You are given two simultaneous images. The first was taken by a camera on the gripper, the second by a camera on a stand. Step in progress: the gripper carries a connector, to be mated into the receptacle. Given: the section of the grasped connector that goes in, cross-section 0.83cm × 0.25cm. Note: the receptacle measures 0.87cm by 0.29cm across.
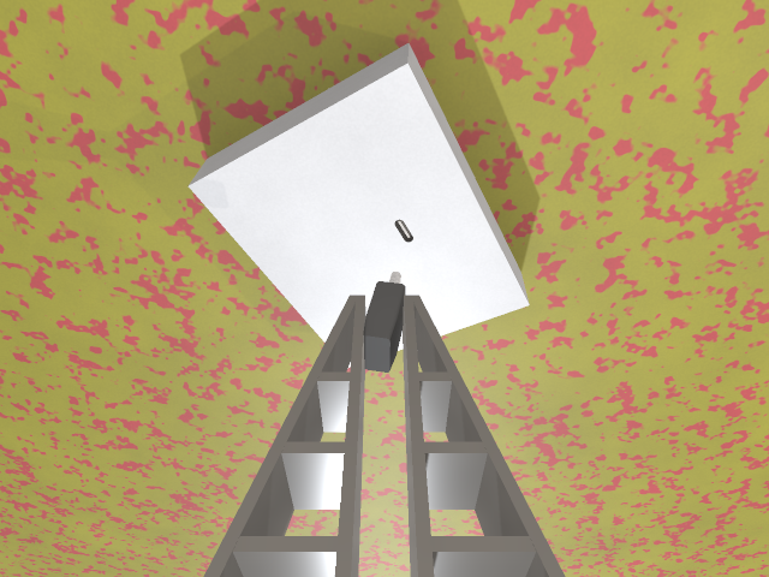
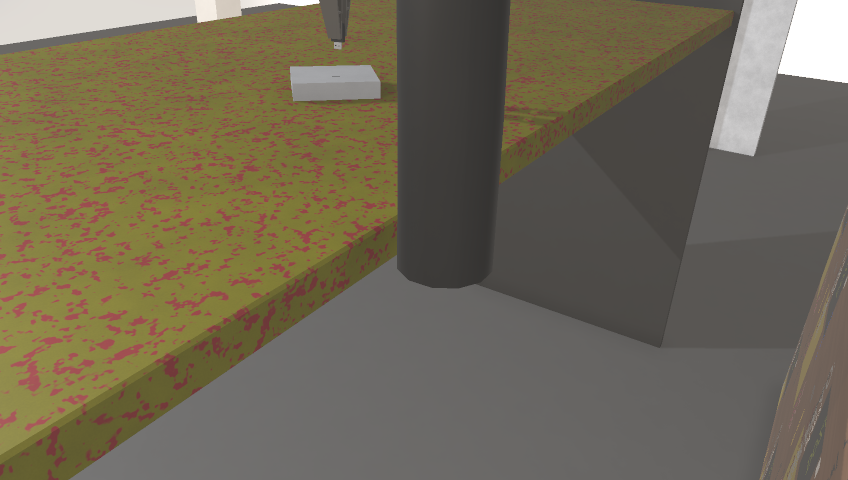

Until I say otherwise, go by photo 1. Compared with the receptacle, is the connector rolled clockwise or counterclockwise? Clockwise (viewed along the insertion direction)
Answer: clockwise

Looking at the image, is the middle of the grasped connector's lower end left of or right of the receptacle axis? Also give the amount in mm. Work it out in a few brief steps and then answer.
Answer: Tip at x=396, y=283, receptacle at x=404, y=231
Gap along the axis ≈ 27.6 mm
Pushed straight in, it lands at x=399, y=224
Its miss has a component of 5.3 px left
Scale that way ≈ 3.36 px/mm
Offset = 5.3 / 3.36 = 1.6 mm
So: 1.6 mm left

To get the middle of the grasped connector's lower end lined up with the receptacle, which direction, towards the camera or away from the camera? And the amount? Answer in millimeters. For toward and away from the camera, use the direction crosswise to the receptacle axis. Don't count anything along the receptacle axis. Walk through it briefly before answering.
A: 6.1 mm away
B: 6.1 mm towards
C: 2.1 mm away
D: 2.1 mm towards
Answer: Photo 1: tip at x=396, y=283, receptacle at x=404, y=231
Photo 2: tip at x=337, y=49, receptacle at x=336, y=76
Let g be the gap along the axis, d the offset away from photo 1's camera, and s the offset to the right in photo 1
s ≈ -1.6 mm
In photo 1 it looks 13.4 mm out along the axis: 0.55 g + 0.83 d + 0.01 s = 13.4
In photo 2 it looks 26.9 mm out along the axis: 0.97 g + 0.1 d - 0.22 s = 26.9
Solving: g = 27.6 mm, d = -2.1 mm
So: C
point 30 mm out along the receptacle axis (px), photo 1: x=401, y=296
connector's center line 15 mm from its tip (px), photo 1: x=385, y=323
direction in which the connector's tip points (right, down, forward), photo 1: [0.19, -0.63, 0.75]
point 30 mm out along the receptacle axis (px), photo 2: x=335, y=46
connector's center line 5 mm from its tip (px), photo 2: x=337, y=43
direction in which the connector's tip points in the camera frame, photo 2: [-0.07, 0.94, 0.34]
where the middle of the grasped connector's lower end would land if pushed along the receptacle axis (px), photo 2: x=338, y=76

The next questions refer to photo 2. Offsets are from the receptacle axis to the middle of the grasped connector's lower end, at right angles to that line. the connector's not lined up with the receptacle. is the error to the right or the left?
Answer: to the right

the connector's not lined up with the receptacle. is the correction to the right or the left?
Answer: to the left
